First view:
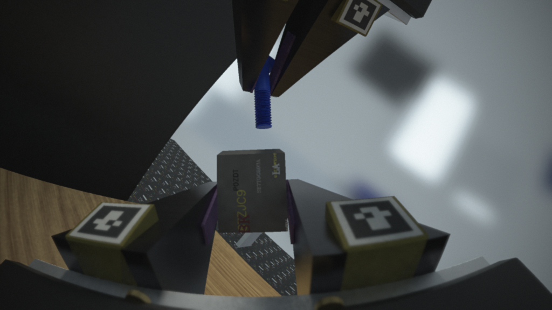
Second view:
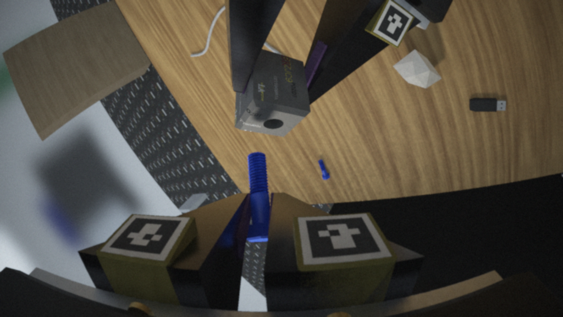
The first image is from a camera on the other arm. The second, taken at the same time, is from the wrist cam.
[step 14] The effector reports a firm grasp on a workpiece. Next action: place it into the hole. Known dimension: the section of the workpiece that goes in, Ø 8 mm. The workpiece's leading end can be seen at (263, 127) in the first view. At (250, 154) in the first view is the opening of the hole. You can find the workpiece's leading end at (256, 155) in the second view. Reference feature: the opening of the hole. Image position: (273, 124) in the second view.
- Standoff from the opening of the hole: 13.3 mm
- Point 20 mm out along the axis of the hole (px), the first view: (249, 110)
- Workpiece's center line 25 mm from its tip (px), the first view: (261, 78)
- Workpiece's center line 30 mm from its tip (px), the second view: (262, 225)
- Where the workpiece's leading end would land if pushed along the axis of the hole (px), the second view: (255, 128)
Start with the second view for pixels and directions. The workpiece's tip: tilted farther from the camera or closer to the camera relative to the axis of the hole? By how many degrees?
Farther, 2°
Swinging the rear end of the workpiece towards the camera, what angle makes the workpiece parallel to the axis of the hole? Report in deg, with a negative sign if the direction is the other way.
-2
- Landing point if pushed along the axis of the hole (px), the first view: (264, 155)
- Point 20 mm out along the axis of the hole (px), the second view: (275, 166)
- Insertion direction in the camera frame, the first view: [0.04, 0.99, -0.16]
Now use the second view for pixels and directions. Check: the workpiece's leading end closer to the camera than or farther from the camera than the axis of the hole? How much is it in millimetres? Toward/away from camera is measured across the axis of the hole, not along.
Farther, 3.3 mm
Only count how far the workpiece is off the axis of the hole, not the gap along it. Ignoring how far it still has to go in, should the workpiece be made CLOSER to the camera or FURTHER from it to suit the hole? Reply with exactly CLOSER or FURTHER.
CLOSER
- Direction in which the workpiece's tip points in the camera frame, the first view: [0.05, 0.99, -0.10]
